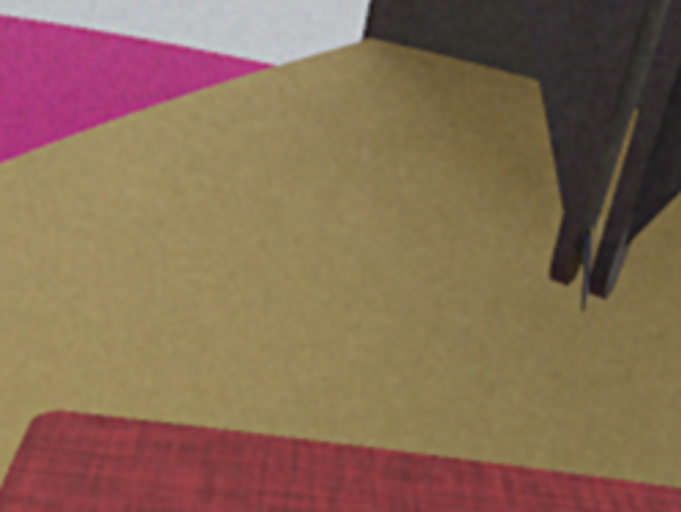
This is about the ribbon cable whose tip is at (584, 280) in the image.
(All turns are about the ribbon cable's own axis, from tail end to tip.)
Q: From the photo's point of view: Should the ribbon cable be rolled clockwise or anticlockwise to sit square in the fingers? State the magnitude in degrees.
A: Clockwise, 15.1°

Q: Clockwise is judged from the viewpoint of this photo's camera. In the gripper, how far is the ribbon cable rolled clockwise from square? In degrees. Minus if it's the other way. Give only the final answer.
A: -15.1

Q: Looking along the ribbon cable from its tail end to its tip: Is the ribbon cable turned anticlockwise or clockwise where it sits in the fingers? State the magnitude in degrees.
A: Clockwise, 15.1°

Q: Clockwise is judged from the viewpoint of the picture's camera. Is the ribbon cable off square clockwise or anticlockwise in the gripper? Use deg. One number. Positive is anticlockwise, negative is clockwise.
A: 15.1
